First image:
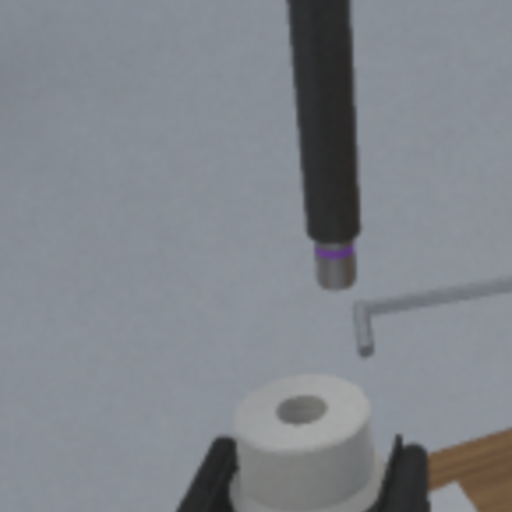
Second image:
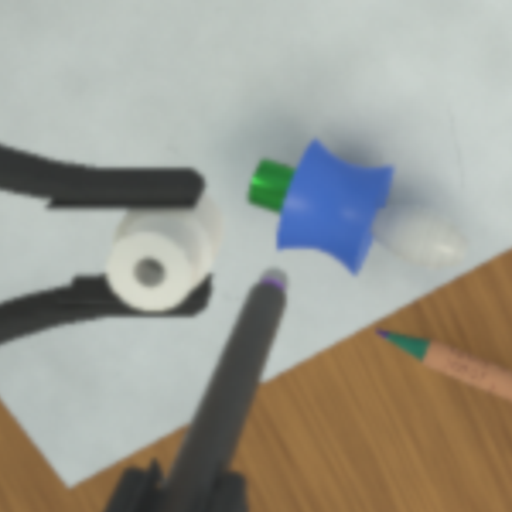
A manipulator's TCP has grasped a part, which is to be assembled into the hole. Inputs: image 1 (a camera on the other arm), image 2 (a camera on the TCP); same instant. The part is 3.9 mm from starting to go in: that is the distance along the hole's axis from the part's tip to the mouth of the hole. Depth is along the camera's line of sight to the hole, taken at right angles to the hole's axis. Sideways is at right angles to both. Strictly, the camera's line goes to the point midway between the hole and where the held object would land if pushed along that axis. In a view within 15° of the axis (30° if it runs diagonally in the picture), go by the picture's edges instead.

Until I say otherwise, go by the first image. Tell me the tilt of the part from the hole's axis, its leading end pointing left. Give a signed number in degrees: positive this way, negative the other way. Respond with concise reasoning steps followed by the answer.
Leading end at (337, 281)
30 mm back along its center line: (322, 59)
If it were straight, that would be at (316, 56)
The difference has a component of 5.8 px right
At about 8.83 px/mm, that's 5.8 / 8.83 = 0.7 mm
Its tail end leans asin(0.7 / 30) = 1° that way, so its leading end points left
Answer: 1
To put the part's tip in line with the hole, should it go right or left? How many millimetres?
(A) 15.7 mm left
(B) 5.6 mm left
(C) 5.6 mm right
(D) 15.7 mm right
B
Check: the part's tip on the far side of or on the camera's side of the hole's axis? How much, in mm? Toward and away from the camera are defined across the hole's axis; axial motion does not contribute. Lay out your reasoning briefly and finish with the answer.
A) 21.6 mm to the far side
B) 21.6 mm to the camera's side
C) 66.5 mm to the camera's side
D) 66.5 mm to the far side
The first image: leading end at (337, 281), hole at (301, 409)
The second image: leading end at (274, 279), hole at (149, 272)
Let g be the gap along the axis, d the offset away from the first image's camera, and s the offset to the right in the first image
s ≈ 5.6 mm
In the first image it looks 15.5 mm out along the axis: 0.82 g + 0.57 d - 0.01 s = 15.5
In the second image it looks -9.1 mm out along the axis: 0.46 g - 0.66 d + 0.6 s = -9.1
Solving: g = 3.9 mm, d = 21.6 mm
Answer: A
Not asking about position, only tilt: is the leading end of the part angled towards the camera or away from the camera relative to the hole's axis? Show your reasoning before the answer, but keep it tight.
Leading end at (337, 281)
30 mm back along its center line: (322, 59)
If it were straight, that would be at (316, 56)
The difference has a component of 3.6 px towards the camera
At about 2.89 px/mm, that's 3.6 / 2.89 = 1.2 mm
Its tail end leans asin(1.2 / 30) = 2° that way, so its leading end points away from the camera
Answer: Away
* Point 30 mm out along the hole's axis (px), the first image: (274, 166)
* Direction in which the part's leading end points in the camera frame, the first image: [-0.05, 0.86, 0.50]
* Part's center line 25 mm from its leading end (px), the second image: (246, 351)
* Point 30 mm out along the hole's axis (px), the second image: (102, 352)
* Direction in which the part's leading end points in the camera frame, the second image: [0.02, -0.41, 0.91]
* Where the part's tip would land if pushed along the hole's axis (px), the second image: (277, 270)
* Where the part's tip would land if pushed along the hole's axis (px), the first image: (339, 307)
